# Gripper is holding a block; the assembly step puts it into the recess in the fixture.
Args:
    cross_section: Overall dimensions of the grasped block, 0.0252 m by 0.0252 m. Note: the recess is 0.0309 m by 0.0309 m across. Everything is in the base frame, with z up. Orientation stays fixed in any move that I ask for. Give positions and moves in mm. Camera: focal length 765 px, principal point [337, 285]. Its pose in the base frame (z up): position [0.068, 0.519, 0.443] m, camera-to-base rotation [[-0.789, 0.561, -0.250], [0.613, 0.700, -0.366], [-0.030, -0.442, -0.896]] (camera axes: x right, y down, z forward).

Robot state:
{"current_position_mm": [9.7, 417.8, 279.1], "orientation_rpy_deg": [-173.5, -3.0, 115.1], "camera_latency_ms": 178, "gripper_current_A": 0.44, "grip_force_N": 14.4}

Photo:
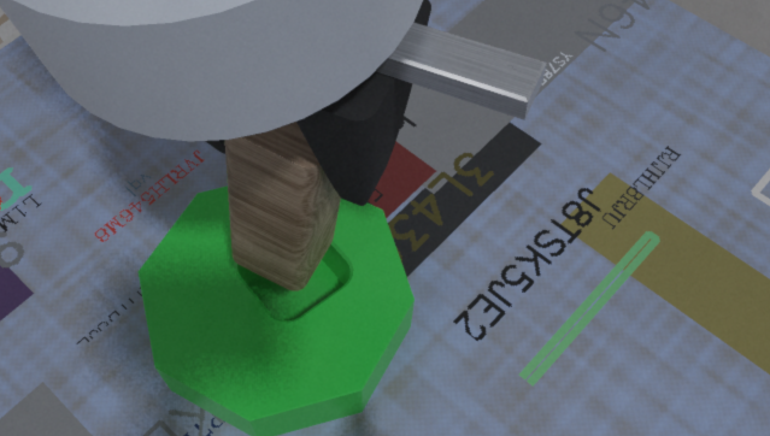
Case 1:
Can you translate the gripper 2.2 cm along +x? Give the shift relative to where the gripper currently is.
[22.0, 0.0, 0.0]
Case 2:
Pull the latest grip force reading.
14.4 N
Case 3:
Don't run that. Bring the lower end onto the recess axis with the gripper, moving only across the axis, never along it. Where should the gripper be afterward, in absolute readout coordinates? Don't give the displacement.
[7.4, 417.3, 279.1]
